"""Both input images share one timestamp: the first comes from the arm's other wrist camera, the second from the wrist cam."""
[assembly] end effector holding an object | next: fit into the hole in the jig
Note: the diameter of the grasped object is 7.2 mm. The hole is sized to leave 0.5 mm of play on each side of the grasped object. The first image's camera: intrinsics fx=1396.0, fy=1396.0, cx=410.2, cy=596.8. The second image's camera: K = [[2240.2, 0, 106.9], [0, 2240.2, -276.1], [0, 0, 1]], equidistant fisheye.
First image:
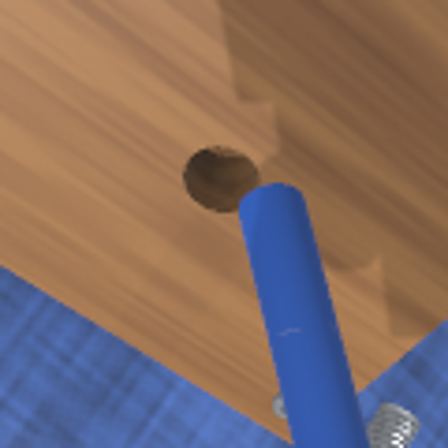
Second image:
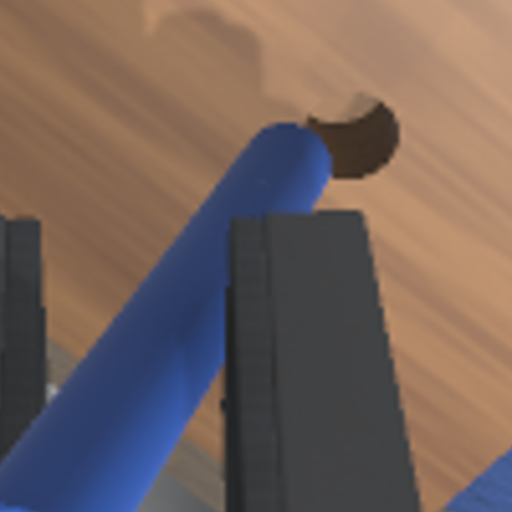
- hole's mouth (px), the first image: [221, 180]
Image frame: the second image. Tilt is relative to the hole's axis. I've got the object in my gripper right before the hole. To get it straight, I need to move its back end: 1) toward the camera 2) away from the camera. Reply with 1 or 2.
2
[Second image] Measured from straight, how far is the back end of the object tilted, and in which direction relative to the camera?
16°, toward the camera
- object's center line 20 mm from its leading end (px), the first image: [310, 361]
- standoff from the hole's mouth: 4.9 mm
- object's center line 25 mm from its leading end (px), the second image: [229, 251]
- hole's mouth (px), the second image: [350, 136]
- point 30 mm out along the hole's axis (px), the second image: [388, 327]
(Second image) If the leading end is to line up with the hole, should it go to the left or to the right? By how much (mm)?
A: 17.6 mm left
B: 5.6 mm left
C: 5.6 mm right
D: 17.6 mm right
C
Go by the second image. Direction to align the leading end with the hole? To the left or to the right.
right
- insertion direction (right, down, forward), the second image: [0.01, -0.29, 0.96]
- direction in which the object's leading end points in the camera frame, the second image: [0.24, -0.06, 0.97]
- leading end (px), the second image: [286, 165]
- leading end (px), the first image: [271, 208]
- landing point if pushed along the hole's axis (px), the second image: [282, 137]
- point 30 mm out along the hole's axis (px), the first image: [197, 366]
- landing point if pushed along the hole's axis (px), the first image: [274, 180]
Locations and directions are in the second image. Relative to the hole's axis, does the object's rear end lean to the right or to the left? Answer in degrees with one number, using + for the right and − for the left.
-11
